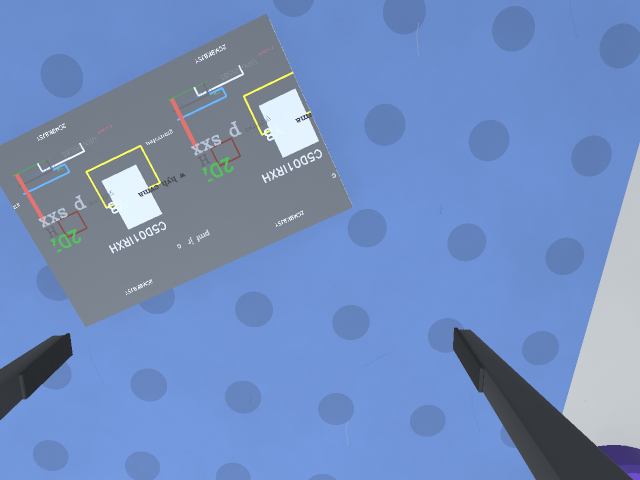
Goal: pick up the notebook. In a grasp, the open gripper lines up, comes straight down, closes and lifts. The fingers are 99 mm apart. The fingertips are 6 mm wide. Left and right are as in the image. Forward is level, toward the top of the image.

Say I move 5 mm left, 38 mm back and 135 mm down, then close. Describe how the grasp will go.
The fingers miss it, and close on air.
